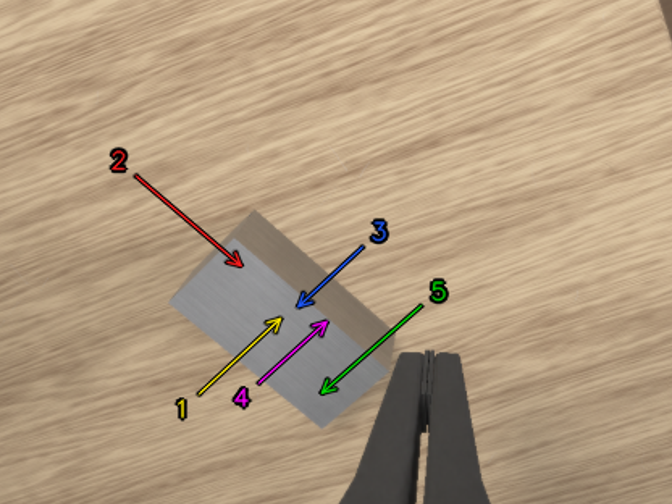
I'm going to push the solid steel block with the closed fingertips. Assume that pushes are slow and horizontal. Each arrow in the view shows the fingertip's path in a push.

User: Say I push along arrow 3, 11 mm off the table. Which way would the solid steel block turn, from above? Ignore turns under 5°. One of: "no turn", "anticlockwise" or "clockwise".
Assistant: no turn
